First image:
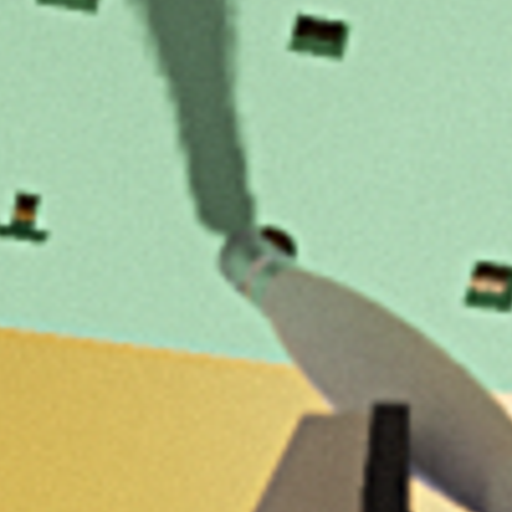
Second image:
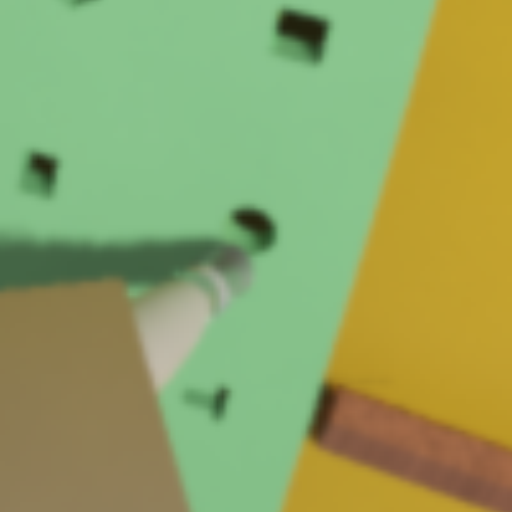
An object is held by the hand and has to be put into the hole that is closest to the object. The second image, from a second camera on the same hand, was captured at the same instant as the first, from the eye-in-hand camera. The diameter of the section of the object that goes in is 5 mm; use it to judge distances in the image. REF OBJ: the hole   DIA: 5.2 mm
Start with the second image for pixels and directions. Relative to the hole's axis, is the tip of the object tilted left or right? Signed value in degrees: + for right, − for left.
14

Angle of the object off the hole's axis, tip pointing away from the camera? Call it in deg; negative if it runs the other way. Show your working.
Tip at (229, 268)
20 mm back along its center line: (149, 335)
If it were straight, that would be at (191, 397)
The difference has a component of 40.2 px towards the camera
At about 9.54 px/mm, that's 40.2 / 9.54 = 4.2 mm
Its rear end leans asin(4.2 / 20) = 12° that way, so its tip points away from the camera
=> 12

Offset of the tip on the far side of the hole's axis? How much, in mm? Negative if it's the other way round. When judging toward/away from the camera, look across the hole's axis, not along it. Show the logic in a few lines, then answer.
The second image: tip at (229, 268), hole at (249, 231)
The first image: tip at (244, 257), hole at (266, 252)
Let g be the gap along the axis, d the offset away from the second image's camera, and s the offset to the right in the second image
s ≈ -0.8 mm
In the second image it looks 3.8 mm out along the axis: 0.54 g + 0.84 d = 3.8
In the first image it looks 0.1 mm out along the axis: 0.47 g - 0.31 d + 0.83 s = 0.1
Solving: g = 3.2 mm, d = 2.4 mm
=> 2.4
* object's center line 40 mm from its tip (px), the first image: (433, 419)
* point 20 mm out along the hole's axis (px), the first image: (283, 373)
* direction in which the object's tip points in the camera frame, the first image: [-0.44, -0.14, 0.89]
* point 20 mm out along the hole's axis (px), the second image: (214, 356)
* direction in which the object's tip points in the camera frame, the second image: [0.42, -0.13, 0.90]
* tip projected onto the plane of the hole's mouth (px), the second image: (235, 249)
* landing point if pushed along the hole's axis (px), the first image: (242, 240)
